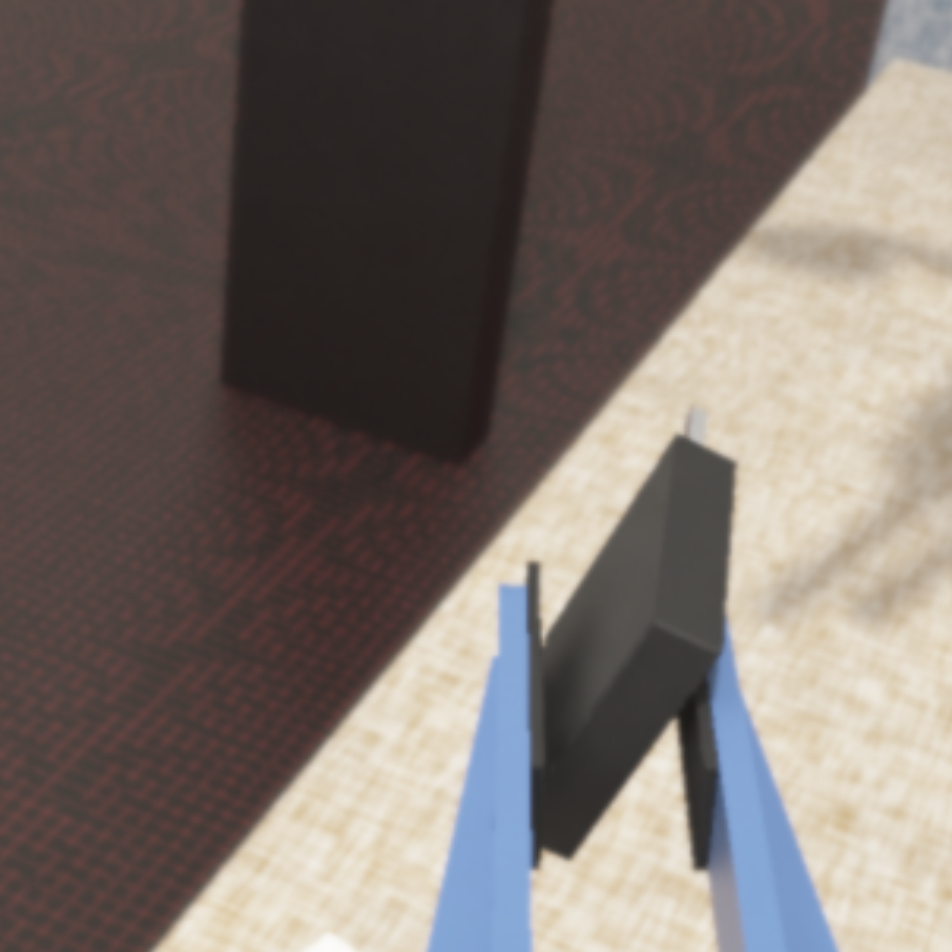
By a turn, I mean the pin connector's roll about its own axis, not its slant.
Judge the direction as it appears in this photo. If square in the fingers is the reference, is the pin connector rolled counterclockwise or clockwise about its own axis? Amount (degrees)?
clockwise, 24 degrees
